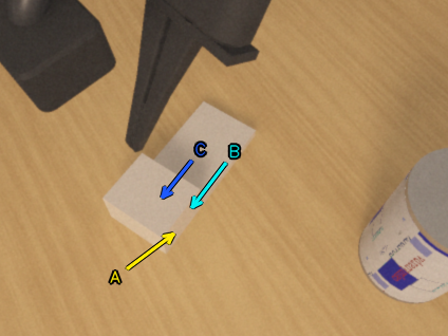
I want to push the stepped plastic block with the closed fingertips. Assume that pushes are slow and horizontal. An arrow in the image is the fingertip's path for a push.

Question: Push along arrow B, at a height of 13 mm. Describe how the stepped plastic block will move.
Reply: It slides, and turns clockwise by about 10° (seen from above).

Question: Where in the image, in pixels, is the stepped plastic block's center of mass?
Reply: (170, 185)

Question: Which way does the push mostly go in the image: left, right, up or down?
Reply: down
